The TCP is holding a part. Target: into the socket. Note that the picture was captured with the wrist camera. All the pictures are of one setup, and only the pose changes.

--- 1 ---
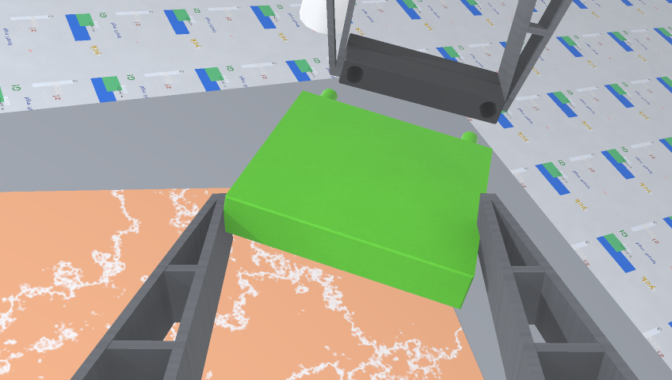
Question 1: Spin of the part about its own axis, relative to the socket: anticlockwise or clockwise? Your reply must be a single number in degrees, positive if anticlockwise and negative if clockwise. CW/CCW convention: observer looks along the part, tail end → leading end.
2

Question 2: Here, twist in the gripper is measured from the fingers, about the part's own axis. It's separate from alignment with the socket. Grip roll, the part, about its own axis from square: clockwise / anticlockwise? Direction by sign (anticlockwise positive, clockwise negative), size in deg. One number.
-13

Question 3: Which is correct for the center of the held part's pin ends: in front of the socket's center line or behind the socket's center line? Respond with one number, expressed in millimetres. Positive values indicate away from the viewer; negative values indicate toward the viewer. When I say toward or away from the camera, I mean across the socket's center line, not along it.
1.2
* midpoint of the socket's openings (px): (421, 92)
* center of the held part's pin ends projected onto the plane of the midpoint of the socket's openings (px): (399, 96)

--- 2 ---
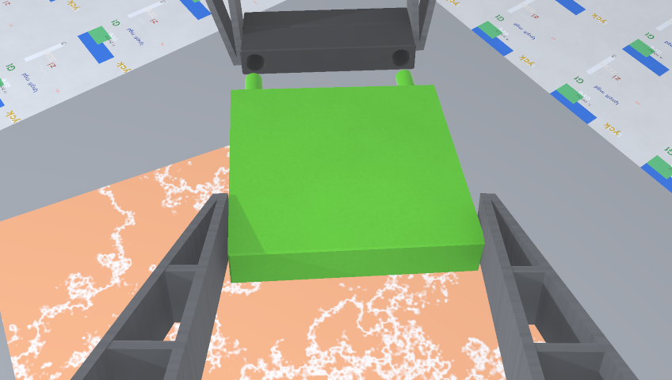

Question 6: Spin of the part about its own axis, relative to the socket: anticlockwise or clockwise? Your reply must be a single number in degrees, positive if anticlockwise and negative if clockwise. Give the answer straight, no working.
-3

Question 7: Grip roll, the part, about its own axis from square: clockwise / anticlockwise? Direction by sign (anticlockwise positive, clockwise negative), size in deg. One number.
-3

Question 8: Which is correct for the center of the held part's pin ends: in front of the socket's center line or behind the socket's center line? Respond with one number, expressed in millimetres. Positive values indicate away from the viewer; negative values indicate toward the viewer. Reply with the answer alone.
-0.1
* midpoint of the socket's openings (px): (328, 60)
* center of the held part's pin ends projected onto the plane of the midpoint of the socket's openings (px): (328, 60)

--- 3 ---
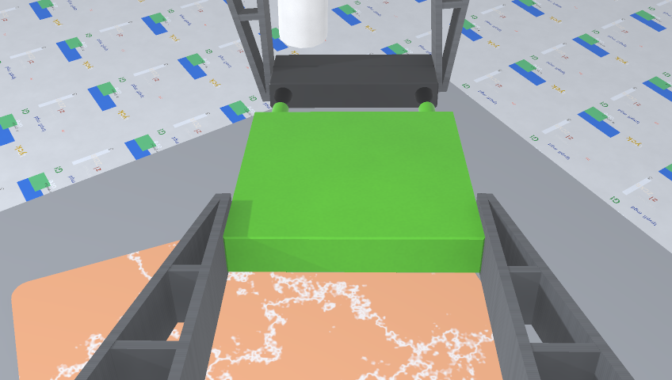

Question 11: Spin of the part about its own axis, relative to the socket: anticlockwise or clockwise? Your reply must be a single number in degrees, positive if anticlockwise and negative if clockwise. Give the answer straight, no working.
0

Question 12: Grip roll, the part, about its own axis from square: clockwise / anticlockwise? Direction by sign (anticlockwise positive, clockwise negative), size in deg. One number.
0

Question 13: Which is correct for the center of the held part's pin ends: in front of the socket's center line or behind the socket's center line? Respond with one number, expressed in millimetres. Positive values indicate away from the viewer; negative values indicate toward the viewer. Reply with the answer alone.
0.0
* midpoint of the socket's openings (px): (353, 95)
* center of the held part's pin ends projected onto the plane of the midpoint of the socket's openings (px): (353, 95)

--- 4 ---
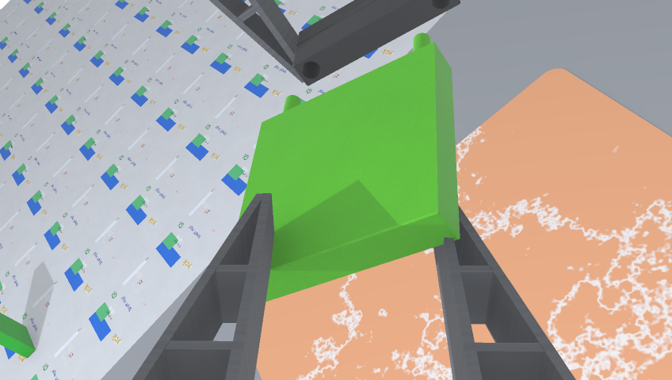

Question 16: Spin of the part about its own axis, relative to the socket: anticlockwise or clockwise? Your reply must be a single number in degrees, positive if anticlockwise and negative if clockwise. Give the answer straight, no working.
0

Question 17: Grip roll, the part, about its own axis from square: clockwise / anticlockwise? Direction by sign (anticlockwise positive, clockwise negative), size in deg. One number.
32

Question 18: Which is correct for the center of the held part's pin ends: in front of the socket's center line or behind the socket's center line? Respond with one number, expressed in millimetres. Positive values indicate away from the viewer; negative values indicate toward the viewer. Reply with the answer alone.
7.6
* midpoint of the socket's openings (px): (373, 35)
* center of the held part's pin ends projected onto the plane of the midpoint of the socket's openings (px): (355, 57)

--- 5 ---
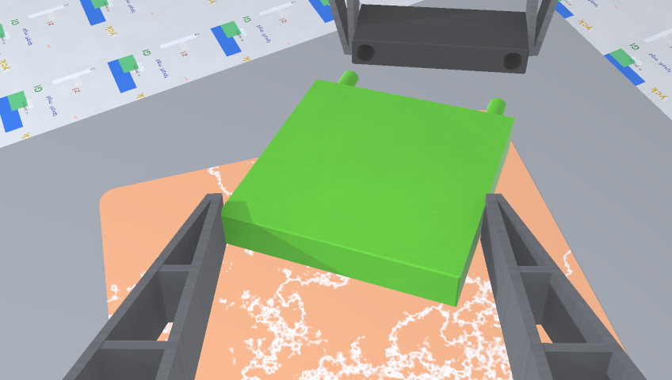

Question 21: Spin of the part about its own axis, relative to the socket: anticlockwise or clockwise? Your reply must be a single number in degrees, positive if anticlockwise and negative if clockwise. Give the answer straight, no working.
0

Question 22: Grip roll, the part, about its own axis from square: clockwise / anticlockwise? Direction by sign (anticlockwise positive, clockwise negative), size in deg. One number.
0

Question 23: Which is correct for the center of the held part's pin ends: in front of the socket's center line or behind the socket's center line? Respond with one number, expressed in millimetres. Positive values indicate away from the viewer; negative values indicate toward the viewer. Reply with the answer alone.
3.2
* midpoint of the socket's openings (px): (438, 57)
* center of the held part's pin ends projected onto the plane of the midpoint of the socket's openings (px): (425, 64)
